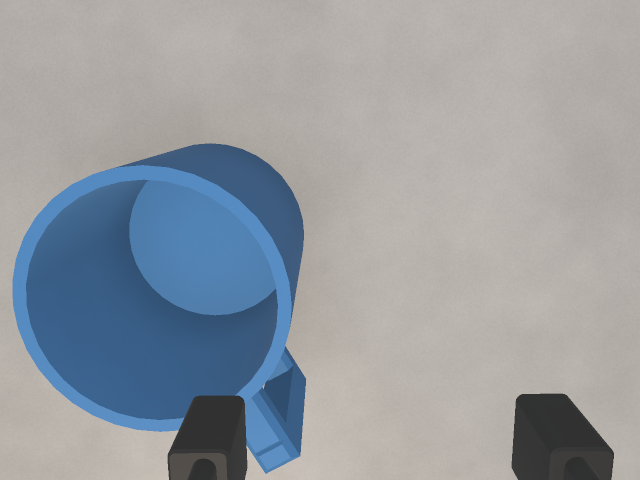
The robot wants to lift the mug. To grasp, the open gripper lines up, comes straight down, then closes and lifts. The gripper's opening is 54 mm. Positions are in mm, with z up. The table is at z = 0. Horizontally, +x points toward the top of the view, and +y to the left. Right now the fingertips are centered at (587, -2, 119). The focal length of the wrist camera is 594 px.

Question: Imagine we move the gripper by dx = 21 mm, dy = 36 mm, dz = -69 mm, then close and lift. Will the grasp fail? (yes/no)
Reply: no

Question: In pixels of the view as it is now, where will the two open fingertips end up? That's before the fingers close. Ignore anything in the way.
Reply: (156, 252) and (330, 250)

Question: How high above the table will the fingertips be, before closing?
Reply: 50 mm

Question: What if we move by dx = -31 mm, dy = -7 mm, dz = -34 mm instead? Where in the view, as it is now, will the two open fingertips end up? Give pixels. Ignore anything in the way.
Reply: (293, 468) and (493, 468)

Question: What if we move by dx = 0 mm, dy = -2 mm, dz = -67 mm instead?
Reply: (282, 318) and (454, 316)

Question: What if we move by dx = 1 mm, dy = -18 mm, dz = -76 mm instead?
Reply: (332, 305) and (498, 304)

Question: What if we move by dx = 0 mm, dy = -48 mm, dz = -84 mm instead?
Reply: (418, 301) and (577, 300)
